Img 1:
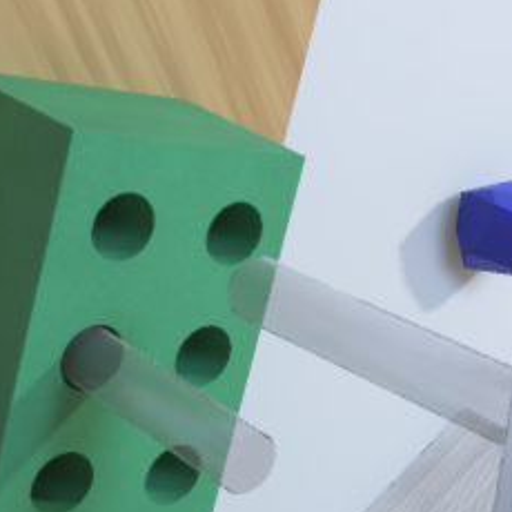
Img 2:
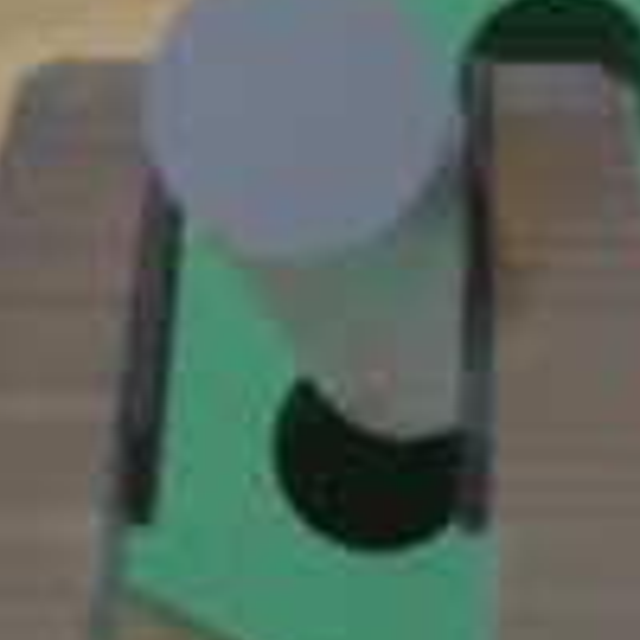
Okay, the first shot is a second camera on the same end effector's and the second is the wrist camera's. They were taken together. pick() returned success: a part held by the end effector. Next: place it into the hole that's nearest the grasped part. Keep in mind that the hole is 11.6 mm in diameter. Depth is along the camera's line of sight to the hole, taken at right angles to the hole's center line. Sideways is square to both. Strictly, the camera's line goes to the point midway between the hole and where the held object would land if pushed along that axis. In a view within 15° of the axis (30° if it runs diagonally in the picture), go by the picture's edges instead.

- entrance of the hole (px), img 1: (123, 227)
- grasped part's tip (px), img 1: (252, 286)
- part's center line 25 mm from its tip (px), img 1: (359, 336)
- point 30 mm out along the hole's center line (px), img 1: (238, 293)
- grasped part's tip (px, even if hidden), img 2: (407, 337)
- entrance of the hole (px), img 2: (377, 447)
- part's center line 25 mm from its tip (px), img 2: (379, 279)
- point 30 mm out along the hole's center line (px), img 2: (393, 398)
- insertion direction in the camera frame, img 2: [-0.02, 0.16, 0.99]
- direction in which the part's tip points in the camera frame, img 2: [0.06, 0.16, 0.99]
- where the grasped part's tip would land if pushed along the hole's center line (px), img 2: (390, 391)
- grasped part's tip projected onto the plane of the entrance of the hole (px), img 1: (140, 223)

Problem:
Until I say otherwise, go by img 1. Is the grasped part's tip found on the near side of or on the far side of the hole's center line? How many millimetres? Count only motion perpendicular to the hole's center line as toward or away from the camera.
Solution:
far side, 2.6 mm

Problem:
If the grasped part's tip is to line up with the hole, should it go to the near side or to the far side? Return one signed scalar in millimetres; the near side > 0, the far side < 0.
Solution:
2.6

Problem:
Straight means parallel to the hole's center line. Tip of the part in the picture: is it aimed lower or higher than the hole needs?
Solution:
lower

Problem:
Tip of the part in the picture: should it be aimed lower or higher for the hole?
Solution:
higher

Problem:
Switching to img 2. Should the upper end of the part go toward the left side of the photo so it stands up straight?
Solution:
No
